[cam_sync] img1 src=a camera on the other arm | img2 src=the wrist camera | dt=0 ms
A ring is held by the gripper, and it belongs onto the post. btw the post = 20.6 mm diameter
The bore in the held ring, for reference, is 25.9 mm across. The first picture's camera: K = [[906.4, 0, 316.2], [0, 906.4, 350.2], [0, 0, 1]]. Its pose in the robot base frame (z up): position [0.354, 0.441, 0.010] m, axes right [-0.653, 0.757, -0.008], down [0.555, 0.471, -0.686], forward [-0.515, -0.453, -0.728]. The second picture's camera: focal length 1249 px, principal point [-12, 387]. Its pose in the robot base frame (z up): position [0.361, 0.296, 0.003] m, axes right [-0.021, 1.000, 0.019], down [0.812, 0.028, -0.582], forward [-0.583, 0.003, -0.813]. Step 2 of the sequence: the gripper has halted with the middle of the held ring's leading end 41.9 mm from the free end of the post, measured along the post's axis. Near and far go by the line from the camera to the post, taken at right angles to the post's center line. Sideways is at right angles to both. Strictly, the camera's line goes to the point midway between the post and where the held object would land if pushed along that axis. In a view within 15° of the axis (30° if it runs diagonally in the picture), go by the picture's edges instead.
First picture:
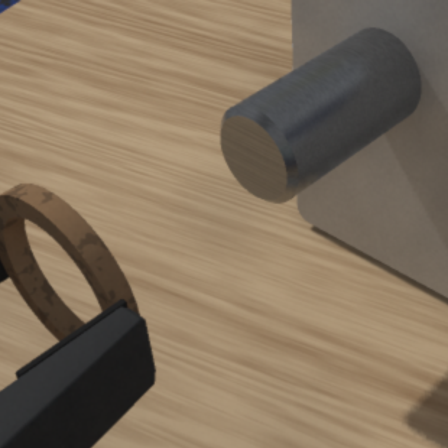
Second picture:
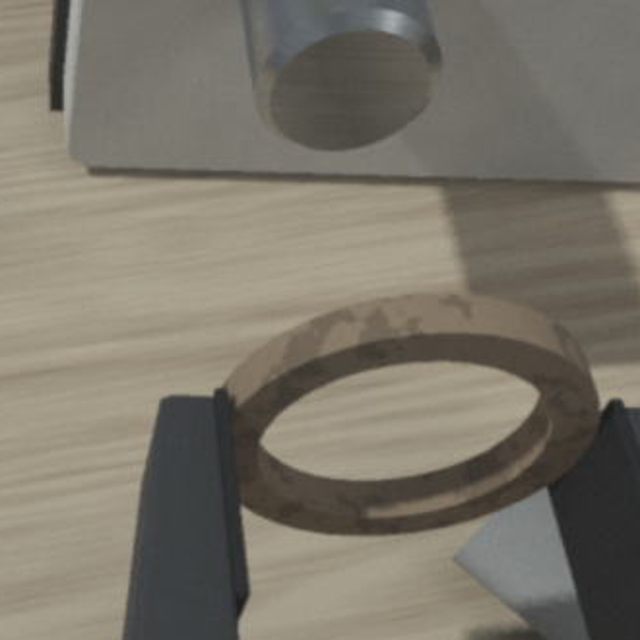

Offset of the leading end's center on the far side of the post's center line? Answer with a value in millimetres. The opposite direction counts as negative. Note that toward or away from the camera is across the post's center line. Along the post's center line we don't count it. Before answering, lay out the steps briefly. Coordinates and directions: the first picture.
The first picture: leading end at [75, 272], post at [252, 159]
The second picture: leading end at [393, 407], post at [349, 93]
Let g be the gap along the axis, d the offset away from the first picture's camera, and s the offset downward in the first picture
s ≈ -0.2 mm
In the first picture it looks 35.6 mm out along the axis: 0.82 g + 0.57 d = 35.6
In the second picture it looks -2.1 mm across the axis (right is positive): -0.94 d + 0.35 s = -2.1
Solving: g = 41.9 mm, d = 2.2 mm
Answer: 2.2
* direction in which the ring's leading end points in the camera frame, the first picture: [0.65, -0.56, 0.52]
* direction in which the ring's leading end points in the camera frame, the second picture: [0.02, -0.81, 0.58]
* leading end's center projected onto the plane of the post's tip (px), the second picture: [330, 102]
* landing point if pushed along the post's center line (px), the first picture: [246, 161]
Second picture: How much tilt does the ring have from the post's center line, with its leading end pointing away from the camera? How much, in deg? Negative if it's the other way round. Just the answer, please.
0
